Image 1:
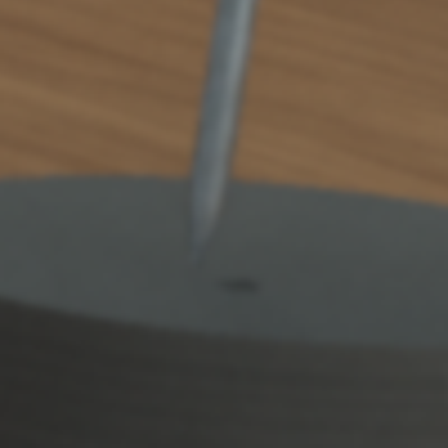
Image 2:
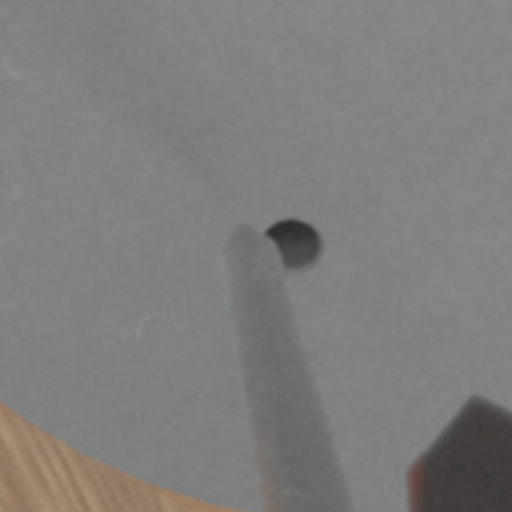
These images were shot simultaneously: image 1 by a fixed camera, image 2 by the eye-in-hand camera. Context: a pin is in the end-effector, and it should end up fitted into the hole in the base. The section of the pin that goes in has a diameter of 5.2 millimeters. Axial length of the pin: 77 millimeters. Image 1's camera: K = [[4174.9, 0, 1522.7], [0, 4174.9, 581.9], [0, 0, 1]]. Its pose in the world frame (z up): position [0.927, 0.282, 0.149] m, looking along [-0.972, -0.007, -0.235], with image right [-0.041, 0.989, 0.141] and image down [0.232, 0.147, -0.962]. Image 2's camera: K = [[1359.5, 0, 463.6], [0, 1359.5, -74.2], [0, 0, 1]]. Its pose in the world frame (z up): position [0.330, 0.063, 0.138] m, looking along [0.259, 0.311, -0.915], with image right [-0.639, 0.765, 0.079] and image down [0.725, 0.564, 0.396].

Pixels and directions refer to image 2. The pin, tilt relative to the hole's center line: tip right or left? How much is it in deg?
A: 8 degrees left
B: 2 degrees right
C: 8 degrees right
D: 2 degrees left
A
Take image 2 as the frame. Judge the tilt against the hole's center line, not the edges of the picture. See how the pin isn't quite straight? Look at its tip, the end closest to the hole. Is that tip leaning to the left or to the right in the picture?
Left
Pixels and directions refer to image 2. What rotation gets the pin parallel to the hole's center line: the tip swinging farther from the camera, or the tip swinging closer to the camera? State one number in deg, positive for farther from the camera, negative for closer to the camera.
-14
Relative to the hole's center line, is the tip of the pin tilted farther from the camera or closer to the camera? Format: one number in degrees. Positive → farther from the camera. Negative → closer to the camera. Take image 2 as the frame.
+14
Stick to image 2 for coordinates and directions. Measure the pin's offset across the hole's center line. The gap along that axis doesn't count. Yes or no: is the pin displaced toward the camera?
Yes
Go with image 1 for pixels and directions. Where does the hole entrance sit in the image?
x=236, y=284
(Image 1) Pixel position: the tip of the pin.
x=196, y=267
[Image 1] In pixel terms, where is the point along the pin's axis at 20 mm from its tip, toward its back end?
x=219, y=116
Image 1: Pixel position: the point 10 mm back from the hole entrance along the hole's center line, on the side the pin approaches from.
x=242, y=209
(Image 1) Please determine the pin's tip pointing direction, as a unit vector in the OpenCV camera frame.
[-0.14, 0.99, -0.05]
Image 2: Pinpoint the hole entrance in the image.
x=290, y=246
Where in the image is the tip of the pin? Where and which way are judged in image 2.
x=241, y=225
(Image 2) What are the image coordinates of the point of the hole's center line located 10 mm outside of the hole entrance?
x=286, y=318
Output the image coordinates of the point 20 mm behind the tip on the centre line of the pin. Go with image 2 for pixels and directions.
x=265, y=327
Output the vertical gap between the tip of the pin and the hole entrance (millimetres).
1.5
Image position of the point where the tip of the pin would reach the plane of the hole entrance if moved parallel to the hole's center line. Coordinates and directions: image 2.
x=242, y=216
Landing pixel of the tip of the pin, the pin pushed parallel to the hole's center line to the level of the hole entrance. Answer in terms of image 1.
x=195, y=278
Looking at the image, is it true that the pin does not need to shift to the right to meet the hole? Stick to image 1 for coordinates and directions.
No
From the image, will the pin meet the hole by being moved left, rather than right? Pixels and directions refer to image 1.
No
